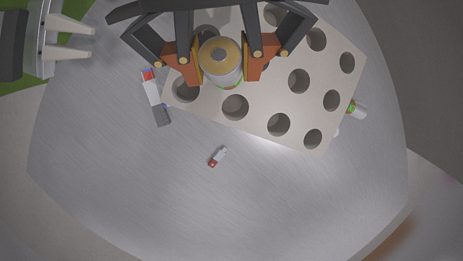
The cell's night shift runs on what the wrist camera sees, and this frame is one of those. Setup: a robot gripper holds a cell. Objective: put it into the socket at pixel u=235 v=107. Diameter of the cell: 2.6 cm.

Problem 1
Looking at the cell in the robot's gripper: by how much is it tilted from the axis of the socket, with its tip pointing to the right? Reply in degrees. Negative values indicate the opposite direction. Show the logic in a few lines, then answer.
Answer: Tip at [227, 75]
50 mm back along its center line: [219, 55]
If it were straight, that would be at [236, 80]
The difference has a component of 16.8 px to the left
At about 1.73 px/mm, that's 16.8 / 1.73 = 9.7 mm
Its tail end leans asin(9.7 / 50) = 11° that way, so its tip points to the right
Final answer: 11

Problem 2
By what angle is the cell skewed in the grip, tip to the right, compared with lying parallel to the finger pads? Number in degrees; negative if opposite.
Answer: 3

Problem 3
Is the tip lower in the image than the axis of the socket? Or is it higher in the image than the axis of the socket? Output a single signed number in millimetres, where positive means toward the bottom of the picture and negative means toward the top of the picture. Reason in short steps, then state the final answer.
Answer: Tip at [227, 75], socket at [235, 107]
Gap along the axis ≈ 13.5 mm
Pushed straight in, it lands at [225, 74]
Its miss has a component of 33.7 px toward the top of the picture
Scale that way ≈ 1.05 px/mm
Offset = 33.7 / 1.05 = 32.1 mm
Final answer: -32.1

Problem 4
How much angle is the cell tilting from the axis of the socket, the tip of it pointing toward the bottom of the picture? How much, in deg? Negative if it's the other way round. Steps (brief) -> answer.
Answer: Tip at [227, 75]
50 mm back along its center line: [219, 55]
If it were straight, that would be at [236, 80]
The difference has a component of 24.9 px toward the top of the picture
At about 1.71 px/mm, that's 24.9 / 1.71 = 14.6 mm
Its tail end leans asin(14.6 / 50) = 17° that way, so its tip points toward the bottom of the picture
Final answer: 17

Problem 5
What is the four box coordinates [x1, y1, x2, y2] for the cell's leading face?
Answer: [212, 60, 242, 90]

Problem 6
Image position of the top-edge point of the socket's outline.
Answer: [235, 94]

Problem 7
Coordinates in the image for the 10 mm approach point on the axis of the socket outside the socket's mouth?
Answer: [237, 110]

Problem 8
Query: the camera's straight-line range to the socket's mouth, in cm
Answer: 17.5 cm

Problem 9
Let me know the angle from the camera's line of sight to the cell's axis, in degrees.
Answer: 15

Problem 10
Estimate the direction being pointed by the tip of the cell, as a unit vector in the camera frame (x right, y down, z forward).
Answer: [0.07, -0.06, 1.00]

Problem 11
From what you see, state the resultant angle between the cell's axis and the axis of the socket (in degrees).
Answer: 21
